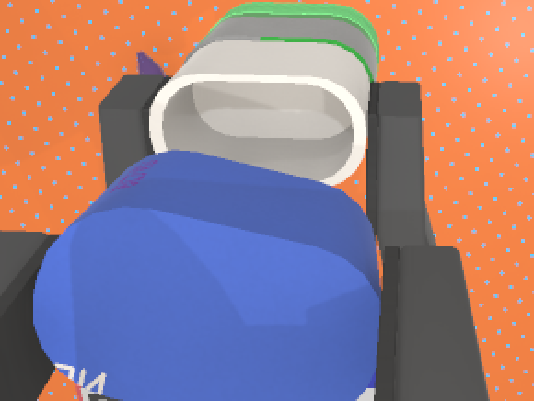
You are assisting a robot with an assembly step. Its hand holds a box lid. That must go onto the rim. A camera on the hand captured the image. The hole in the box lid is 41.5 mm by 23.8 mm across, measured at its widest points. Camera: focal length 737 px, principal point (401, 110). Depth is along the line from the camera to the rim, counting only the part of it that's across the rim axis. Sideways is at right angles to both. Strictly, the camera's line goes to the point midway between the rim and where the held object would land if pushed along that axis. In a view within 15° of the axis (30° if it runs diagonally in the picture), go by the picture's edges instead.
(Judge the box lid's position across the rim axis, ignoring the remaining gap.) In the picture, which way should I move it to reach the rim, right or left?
left
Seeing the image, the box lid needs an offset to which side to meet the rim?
The left
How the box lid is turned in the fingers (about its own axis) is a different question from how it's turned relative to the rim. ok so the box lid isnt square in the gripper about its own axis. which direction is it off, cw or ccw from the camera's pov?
cw
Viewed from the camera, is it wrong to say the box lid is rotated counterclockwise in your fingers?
Yes
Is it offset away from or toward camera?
Away
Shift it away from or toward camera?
Toward
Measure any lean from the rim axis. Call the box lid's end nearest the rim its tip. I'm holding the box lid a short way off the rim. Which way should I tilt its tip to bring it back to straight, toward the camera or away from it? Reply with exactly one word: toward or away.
toward
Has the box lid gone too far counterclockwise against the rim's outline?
No
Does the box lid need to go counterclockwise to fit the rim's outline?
Yes
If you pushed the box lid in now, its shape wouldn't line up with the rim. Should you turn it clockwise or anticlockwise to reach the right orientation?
Turn it anticlockwise.
